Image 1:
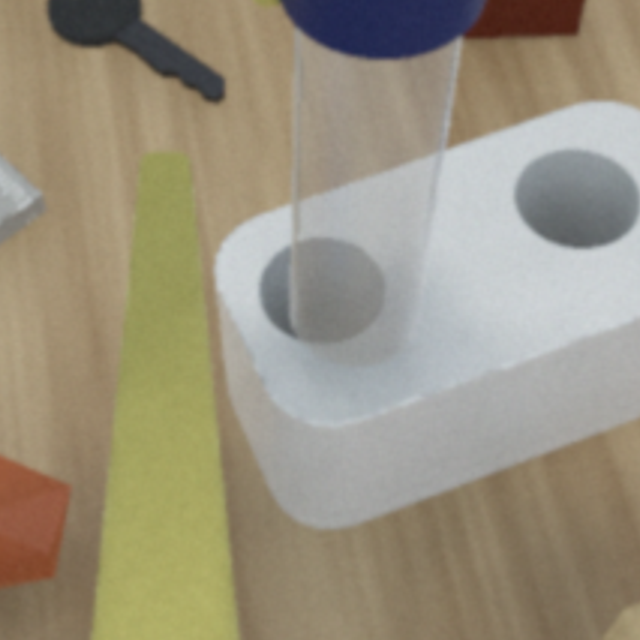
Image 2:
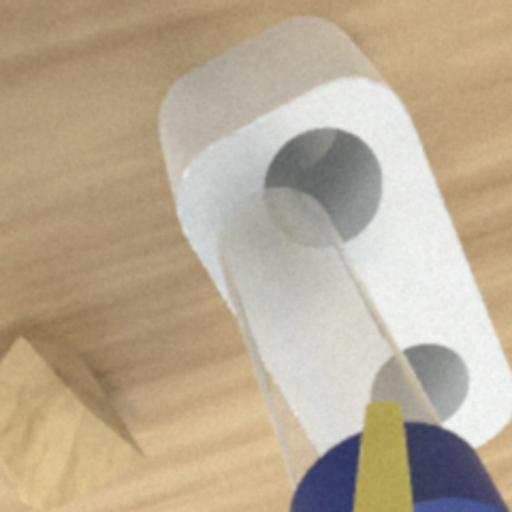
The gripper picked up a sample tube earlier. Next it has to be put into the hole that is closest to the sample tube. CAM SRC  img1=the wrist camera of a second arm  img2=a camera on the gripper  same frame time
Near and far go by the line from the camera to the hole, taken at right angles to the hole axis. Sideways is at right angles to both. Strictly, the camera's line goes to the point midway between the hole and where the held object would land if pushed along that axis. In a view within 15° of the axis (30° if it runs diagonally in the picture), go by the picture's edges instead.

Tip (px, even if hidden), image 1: (354, 315)
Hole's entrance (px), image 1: (322, 289)
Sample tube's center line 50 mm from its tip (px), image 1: (370, 123)
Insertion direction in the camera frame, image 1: [0.09, 0.54, 0.84]
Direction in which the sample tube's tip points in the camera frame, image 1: [0.06, 0.56, 0.83]
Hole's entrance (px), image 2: (324, 190)
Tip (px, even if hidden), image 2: (275, 243)
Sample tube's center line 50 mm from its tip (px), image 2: (339, 392)
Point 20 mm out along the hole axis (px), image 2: (347, 233)
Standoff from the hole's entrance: 9.1 mm
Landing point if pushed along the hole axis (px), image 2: (267, 223)
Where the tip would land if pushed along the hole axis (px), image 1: (353, 342)

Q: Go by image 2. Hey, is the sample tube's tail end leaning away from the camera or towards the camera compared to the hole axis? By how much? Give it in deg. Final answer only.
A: Away, 2.0°

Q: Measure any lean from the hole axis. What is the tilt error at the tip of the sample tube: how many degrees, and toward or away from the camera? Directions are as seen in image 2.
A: 2.0° toward the camera

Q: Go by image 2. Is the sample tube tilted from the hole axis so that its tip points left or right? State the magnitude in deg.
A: Left, 0.8°

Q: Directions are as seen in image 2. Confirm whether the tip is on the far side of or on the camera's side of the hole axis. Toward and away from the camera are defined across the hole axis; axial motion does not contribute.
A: Far side

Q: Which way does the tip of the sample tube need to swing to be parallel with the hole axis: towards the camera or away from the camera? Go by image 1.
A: Away

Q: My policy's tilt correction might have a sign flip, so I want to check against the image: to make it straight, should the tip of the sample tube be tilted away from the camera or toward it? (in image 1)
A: The tip should be tilted away from the camera.
